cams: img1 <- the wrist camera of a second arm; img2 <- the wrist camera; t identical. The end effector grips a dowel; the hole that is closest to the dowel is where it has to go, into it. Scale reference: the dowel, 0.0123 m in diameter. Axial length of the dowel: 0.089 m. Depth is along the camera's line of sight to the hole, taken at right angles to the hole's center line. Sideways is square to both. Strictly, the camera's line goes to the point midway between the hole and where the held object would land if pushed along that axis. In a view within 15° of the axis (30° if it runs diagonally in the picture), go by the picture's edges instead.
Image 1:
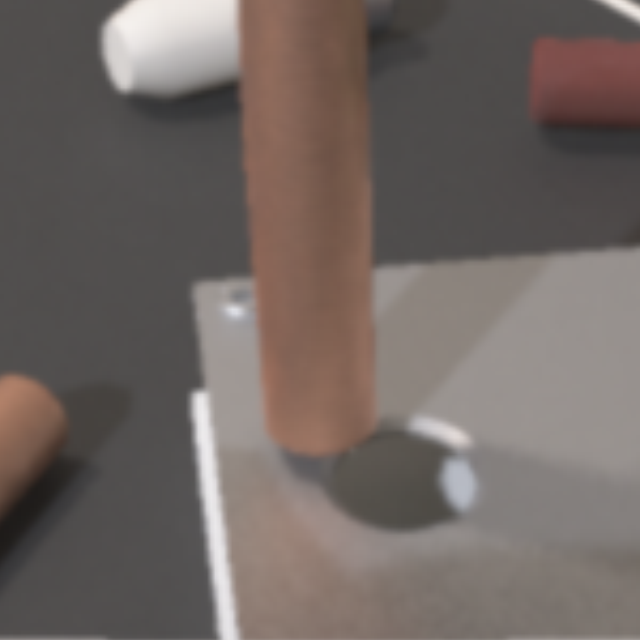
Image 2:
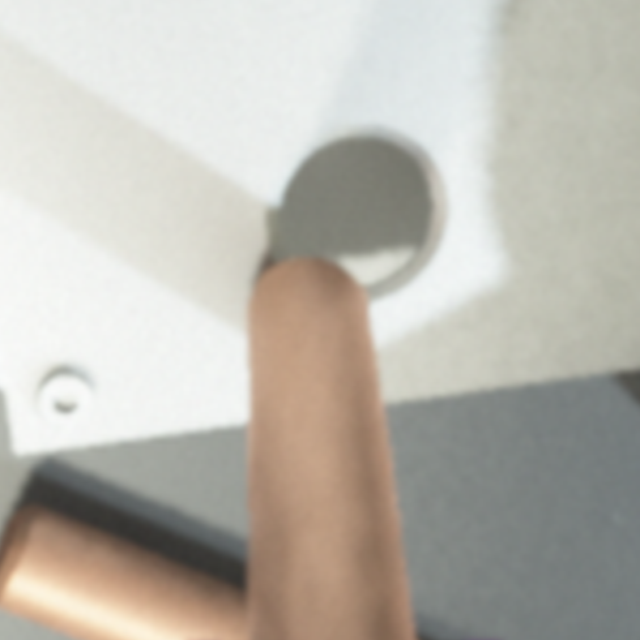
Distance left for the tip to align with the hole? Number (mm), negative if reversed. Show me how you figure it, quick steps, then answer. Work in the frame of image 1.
Tip at x=321, y=430, hole at x=404, y=472
Gap along the axis ≈ 1.9 mm
Pushed straight in, it lands at x=321, y=443
Its miss has a component of 82.9 px left
Scale that way ≈ 9.17 px/mm
Offset = 82.9 / 9.17 = 9.0 mm
So: -9.0
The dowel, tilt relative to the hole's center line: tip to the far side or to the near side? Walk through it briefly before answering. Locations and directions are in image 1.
Tip at x=321, y=430
30 mm back along its center line: x=308, y=185
If it were straight, that would be at x=319, y=207
The difference has a component of 24.6 px to the far side
At about 5.84 px/mm, that's 24.6 / 5.84 = 4.2 mm
Its back end leans asin(4.2 / 30) = 8° that way, so its tip points to the near side
So: near side
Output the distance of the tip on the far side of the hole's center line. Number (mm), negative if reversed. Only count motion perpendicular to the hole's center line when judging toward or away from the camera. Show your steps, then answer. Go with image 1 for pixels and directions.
Image 1: tip at x=321, y=430, hole at x=404, y=472
Image 2: tip at x=308, y=310, hole at x=358, y=216
Let g be the gap along the axis, d the offset away from image 1's camera, and s the offset to the right in image 1
s ≈ -9.0 mm
In image 1 it looks 4.3 mm out along the axis: 0.72 g + 0.7 d + 0.02 s = 4.3
In image 2 it looks 5.4 mm out along the axis: 0.39 g - 0.51 d - 0.77 s = 5.4
Solving: g = 1.9 mm, d = 4.4 mm
So: 4.4
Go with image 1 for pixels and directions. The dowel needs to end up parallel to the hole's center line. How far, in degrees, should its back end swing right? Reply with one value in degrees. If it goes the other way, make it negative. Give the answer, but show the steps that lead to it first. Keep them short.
Tip at x=321, y=430
30 mm back along its center line: x=308, y=185
If it were straight, that would be at x=319, y=207
The difference has a component of 12.5 px left
At about 10.04 px/mm, that's 12.5 / 10.04 = 1.2 mm
Its back end leans asin(1.2 / 30) = 2° that way, so its tip points right
So: 2
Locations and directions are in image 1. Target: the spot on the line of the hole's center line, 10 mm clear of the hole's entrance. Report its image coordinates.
x=406, y=404
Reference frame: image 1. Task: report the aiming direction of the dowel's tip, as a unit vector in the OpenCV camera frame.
[-0.01, 0.82, 0.57]
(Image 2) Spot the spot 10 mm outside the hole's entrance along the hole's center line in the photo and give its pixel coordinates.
x=378, y=253
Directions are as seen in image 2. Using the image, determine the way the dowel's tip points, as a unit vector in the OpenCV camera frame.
[-0.04, -0.54, 0.84]
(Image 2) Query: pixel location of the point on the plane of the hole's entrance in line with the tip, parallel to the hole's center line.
x=304, y=303
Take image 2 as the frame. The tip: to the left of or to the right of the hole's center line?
left
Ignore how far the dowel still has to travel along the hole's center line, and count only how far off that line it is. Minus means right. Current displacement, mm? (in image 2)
8.5 mm
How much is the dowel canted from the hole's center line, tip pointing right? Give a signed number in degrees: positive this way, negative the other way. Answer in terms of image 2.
8
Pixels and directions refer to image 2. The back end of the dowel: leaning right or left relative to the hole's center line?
left
